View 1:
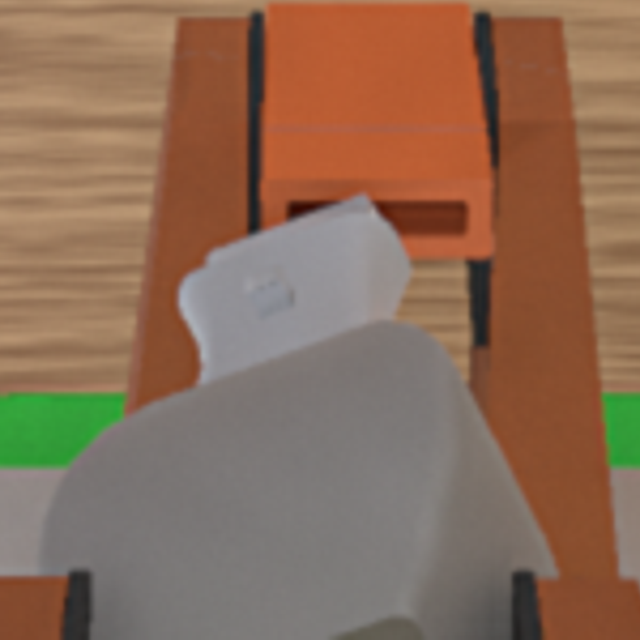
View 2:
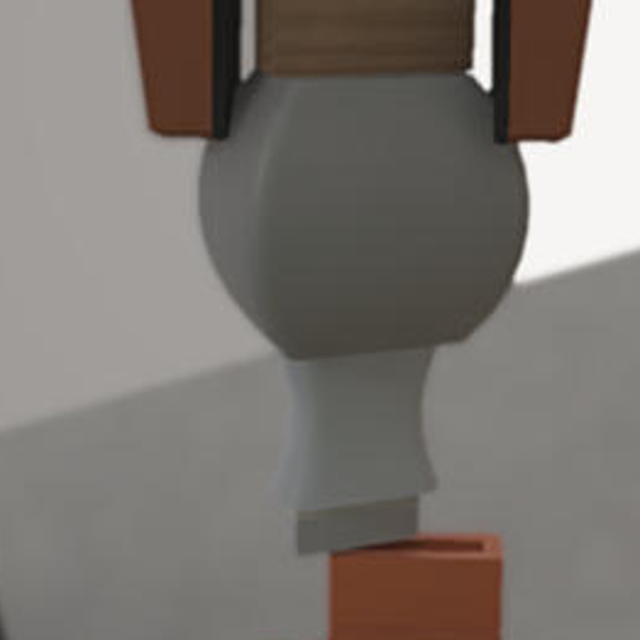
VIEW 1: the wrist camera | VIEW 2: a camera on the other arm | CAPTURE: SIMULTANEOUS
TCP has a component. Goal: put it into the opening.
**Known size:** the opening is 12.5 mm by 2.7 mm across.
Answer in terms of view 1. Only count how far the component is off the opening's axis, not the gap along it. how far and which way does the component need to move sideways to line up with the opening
6 mm right
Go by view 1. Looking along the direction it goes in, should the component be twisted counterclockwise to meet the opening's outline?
No.
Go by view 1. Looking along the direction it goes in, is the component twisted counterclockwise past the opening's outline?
Yes.
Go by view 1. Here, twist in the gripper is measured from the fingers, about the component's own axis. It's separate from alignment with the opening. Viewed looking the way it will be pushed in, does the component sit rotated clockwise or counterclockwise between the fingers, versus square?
counterclockwise
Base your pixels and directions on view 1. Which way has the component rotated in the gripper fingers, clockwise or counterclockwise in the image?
Counterclockwise
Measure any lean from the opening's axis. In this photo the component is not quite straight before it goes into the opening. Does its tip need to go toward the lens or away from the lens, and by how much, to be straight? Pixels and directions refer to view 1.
Away from the lens, 4°
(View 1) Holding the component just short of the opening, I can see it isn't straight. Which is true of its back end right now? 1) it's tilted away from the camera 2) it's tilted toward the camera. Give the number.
1
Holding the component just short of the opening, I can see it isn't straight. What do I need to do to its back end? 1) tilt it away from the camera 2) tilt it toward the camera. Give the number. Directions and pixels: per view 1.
2
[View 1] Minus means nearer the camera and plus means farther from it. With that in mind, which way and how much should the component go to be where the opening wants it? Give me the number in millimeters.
-1 mm
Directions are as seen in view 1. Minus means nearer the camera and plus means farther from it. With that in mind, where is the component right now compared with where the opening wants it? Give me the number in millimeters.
+1 mm
